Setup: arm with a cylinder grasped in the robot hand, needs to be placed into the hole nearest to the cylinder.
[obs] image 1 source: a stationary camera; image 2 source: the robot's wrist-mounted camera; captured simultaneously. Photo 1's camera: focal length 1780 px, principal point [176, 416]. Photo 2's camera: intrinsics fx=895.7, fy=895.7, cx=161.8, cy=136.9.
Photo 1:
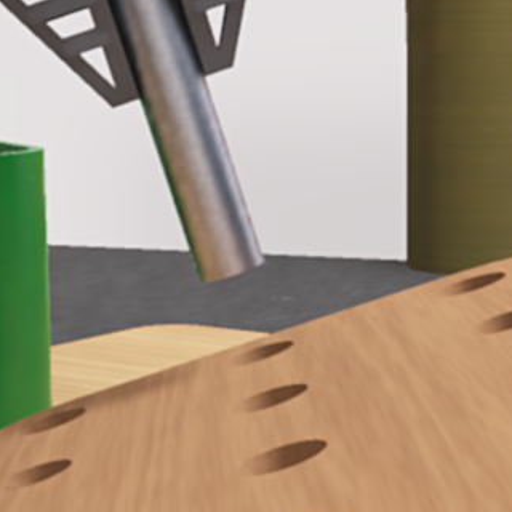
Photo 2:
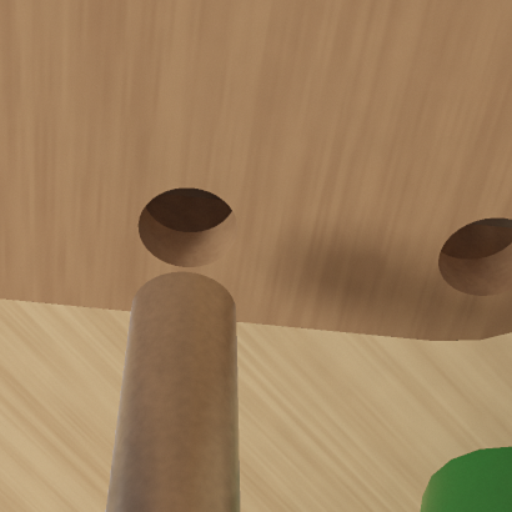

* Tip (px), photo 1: [231, 270]
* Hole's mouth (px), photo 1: [259, 353]
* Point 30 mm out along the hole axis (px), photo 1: [199, 173]
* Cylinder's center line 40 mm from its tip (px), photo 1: [151, 24]
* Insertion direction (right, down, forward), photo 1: [0.32, 0.93, 0.20]
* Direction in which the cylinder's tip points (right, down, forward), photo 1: [0.32, 0.93, 0.20]
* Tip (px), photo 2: [183, 312]
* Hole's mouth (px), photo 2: [187, 228]
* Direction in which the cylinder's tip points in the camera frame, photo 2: [0.06, -0.52, 0.85]
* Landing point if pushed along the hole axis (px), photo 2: [187, 229]
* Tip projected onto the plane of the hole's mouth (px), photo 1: [259, 353]
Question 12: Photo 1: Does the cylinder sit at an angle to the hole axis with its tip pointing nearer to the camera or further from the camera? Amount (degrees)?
0 degrees
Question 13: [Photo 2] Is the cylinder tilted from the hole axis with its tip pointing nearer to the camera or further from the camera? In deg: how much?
0 degrees
